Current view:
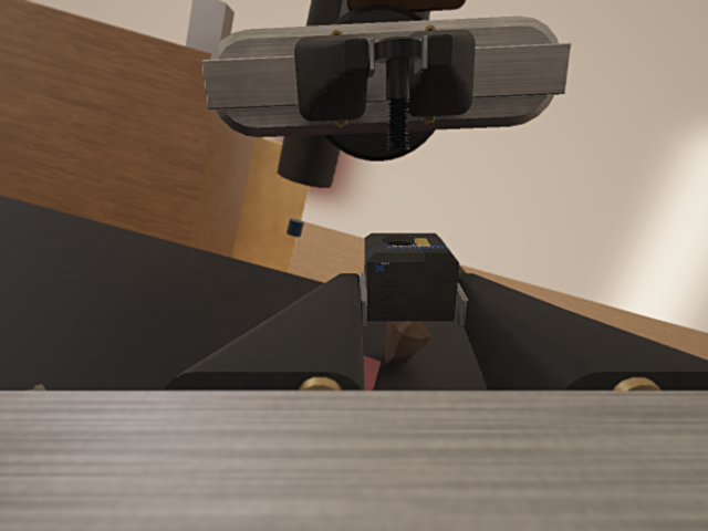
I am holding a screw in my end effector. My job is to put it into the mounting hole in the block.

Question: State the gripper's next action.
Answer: Tilt the screw's rear end 2.3° right, pivoting on its leading end. Shift the screw 1.3 mm right and 11.2 mm closer to the camera. Then guide it straight in.
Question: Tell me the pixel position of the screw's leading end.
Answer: [398, 149]
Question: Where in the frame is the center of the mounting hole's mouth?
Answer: [399, 240]
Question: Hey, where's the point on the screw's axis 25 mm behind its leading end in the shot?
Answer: [397, 42]
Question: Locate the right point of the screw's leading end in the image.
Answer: [409, 149]
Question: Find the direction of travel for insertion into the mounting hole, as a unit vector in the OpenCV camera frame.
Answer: [0.00, 0.94, 0.33]
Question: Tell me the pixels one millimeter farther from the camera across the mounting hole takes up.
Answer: 1.1
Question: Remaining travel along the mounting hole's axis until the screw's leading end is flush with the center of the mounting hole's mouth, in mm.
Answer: 21.5 mm
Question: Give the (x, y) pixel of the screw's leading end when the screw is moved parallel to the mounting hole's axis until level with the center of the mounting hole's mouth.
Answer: [395, 229]
